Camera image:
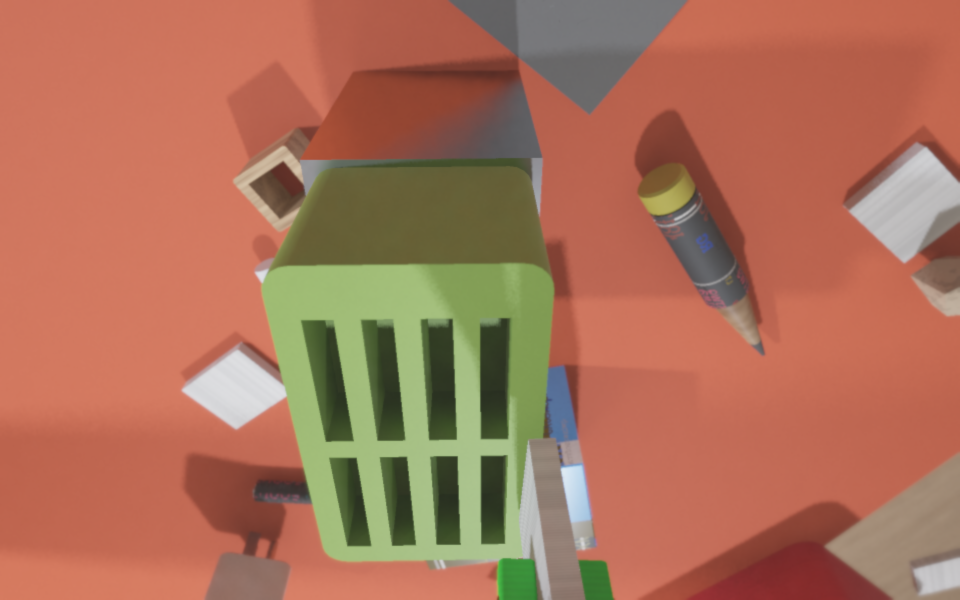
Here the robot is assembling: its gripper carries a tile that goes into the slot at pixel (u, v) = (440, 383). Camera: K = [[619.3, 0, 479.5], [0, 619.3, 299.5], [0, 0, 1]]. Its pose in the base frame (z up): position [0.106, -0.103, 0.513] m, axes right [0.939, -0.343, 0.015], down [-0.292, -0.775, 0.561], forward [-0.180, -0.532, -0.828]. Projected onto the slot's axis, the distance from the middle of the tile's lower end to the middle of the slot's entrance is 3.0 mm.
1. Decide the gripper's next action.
Swing the tile's back end 2.3 degrees left and 7.3 degrees to the near side, pivoting on its leading end. Shift the tile 18 mm left and 26 mm to the near side. Then slide it straight in.

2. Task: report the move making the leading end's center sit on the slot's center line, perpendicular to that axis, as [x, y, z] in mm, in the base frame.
[-9.7, 30.0, 0.0]

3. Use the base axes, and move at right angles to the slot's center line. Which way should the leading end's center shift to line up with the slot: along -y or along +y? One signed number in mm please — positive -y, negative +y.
-30
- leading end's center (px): (535, 481)
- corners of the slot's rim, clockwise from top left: (420, 318), (453, 318), (457, 439), (428, 440)
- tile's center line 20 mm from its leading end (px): (549, 575)
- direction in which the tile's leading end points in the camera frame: [-0.06, -0.66, 0.75]
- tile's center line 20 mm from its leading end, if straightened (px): (545, 568)
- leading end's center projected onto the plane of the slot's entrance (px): (534, 469)
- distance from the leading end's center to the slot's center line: 32 mm
